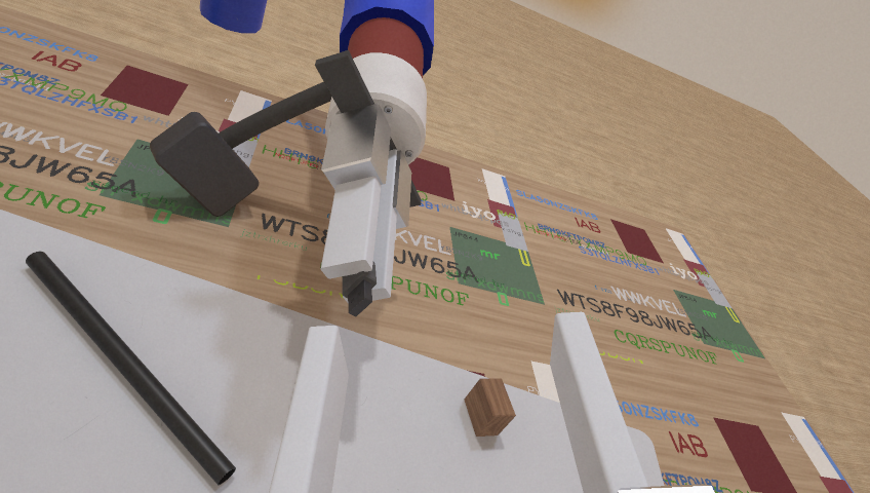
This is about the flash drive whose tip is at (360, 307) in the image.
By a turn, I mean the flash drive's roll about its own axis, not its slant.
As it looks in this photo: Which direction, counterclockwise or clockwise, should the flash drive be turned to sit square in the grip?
clockwise

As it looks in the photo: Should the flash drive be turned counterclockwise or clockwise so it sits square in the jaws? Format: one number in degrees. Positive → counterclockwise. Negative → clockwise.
-27

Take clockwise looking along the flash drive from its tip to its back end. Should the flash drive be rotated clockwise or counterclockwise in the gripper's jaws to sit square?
clockwise
